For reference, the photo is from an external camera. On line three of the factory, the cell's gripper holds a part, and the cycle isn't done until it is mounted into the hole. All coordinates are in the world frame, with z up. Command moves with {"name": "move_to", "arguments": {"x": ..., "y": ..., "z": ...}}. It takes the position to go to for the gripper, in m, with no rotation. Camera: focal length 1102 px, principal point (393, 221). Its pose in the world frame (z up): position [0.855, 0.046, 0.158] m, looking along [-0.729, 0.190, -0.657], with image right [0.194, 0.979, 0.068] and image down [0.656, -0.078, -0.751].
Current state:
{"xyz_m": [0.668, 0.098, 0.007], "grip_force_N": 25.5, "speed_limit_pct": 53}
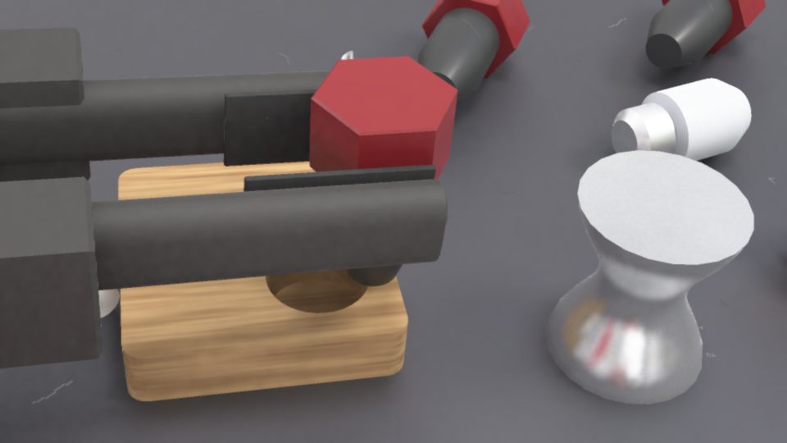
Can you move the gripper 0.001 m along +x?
{"name": "move_to", "arguments": {"x": 0.669, "y": 0.098, "z": 0.007}}
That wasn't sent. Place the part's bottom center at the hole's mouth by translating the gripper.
{"name": "move_to", "arguments": {"x": 0.669, "y": 0.085, "z": 0.007}}
